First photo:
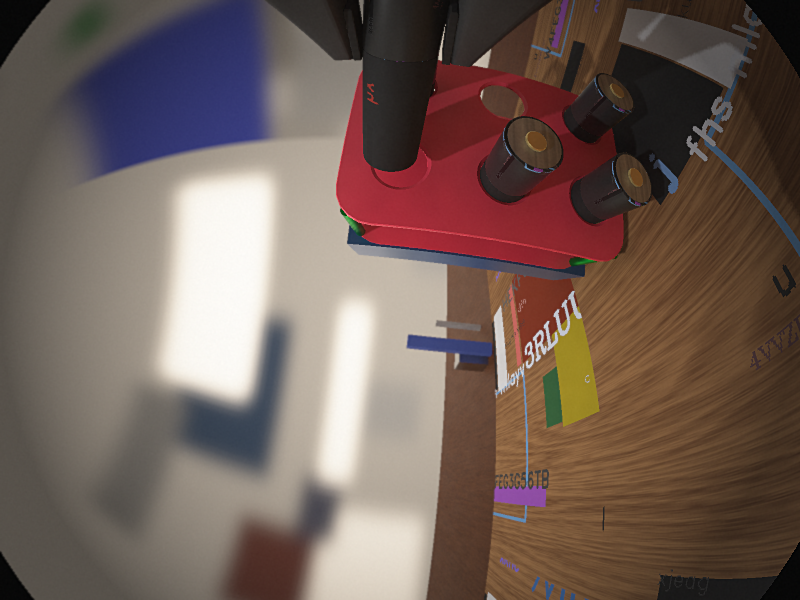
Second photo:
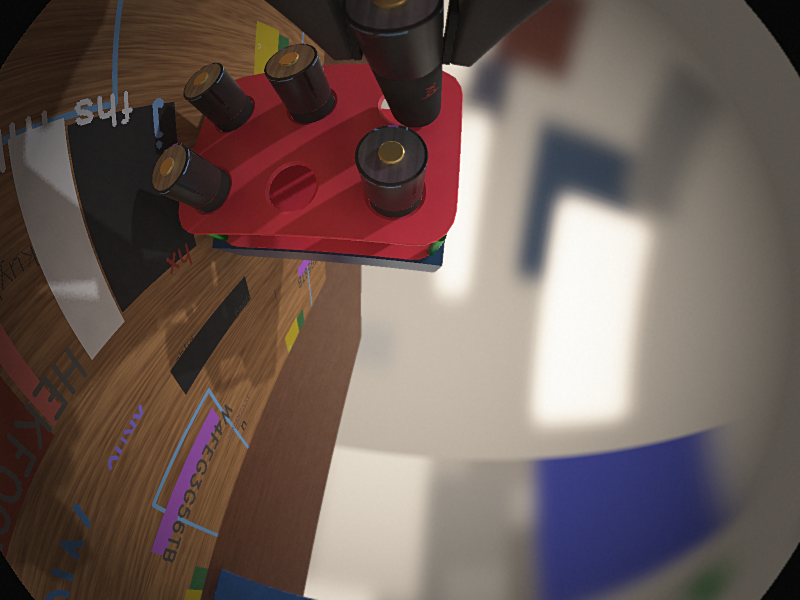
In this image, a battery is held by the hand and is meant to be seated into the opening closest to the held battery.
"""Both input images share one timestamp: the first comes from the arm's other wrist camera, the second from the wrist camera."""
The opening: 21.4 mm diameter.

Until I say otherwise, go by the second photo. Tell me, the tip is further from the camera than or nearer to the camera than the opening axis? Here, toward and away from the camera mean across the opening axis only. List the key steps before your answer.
The second photo: tip at [415, 105], opening at [405, 105]
The first photo: tip at [390, 153], opening at [400, 162]
Let g be the gap along the axis, d the offset away from the second photo's camera, and s the offset to the right in the second photo
s ≈ 4.1 mm
In the second photo it looks -0.2 mm out along the axis: 0.62 g + 0.79 d - 0.02 s = -0.2
In the first photo it looks 3.9 mm out along the axis: 0.45 g - 0.89 d + 0.05 s = 3.9
Solving: g = 3.1 mm, d = -2.6 mm
Final answer: Nearer
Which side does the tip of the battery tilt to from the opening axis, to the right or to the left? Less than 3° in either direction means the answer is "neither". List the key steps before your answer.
Tip at [415, 105]
50 mm back along its center line: [402, 43]
If it were straight, that would be at [420, 11]
The difference has a component of 17.3 px to the left
At about 3.75 px/mm, that's 17.3 / 3.75 = 4.6 mm
Its tail end leans asin(4.6 / 50) = 5° that way, so its tip points to the right
Final answer: Right
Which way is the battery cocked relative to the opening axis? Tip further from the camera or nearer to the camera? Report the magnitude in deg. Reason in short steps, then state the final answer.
If it were straight, the battery would be seen about 38° from end-on
It's seen about 22° from end-on
Its tail end leans 38 - 22 = 16° nearer to the camera, so its tip points further from the camera
Final answer: 16° further
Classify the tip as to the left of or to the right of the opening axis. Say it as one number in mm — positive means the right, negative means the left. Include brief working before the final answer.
Tip at [415, 105], opening at [405, 105]
Gap along the axis ≈ 3.0 mm
Pushed straight in, it lands at [415, 109]
Its miss has a component of 9.7 px to the right
Scale that way ≈ 2.35 px/mm
Offset = 9.7 / 2.35 = 4.1 mm
Final answer: 4.1
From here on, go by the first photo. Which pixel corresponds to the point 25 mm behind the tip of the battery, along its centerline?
[395, 102]
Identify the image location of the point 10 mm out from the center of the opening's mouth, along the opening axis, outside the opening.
[400, 150]
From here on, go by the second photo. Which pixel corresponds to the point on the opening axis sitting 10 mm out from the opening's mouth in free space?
[405, 91]
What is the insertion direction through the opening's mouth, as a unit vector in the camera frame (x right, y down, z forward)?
[0.02, -0.04, 1.00]
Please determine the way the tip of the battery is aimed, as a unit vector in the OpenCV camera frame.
[0.13, -0.32, 0.94]
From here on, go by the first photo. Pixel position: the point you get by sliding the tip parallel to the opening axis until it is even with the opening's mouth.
[390, 156]
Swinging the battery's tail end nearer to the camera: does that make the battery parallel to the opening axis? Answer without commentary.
Yes
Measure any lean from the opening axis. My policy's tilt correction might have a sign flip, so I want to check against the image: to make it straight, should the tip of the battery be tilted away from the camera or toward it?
The tip should be tilted away from the camera.
